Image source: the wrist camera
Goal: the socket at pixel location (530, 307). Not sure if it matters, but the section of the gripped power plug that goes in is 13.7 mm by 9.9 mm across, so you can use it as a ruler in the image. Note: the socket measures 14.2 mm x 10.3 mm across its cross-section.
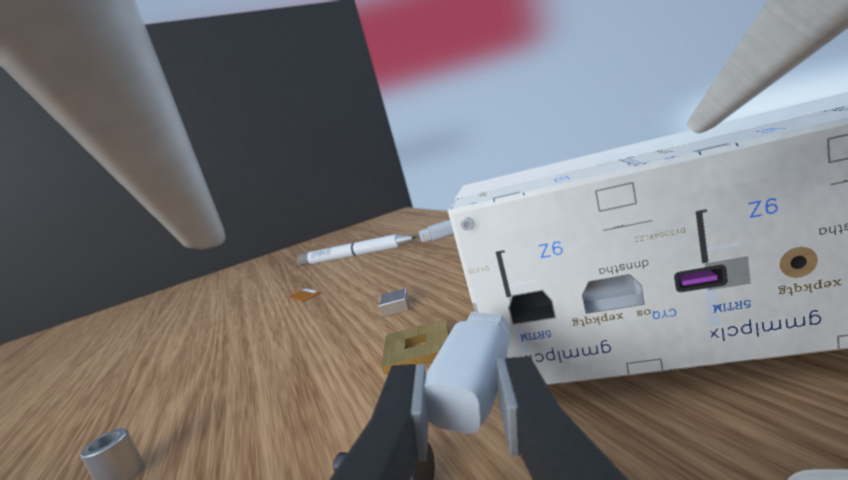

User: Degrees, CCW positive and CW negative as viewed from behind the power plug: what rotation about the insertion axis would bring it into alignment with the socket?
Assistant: 10°

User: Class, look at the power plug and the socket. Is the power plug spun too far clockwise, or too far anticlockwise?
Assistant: clockwise

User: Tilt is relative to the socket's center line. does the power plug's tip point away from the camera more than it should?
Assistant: no

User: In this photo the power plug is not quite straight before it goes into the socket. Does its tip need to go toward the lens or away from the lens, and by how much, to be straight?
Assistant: Away from the lens, 2°

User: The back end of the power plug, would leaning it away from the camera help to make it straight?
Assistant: No

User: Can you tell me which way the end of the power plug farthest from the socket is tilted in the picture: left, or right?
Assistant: Left

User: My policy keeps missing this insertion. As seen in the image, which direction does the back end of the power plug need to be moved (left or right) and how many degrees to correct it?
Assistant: Right, 10 degrees

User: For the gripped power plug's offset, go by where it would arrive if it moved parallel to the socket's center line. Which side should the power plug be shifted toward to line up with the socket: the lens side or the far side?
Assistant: the lens side

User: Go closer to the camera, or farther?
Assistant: Closer.

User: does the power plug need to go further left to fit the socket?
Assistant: no

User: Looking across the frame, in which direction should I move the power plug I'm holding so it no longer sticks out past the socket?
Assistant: To the right.

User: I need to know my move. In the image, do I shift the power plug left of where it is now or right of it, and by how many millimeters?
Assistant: Right of it, 14 mm
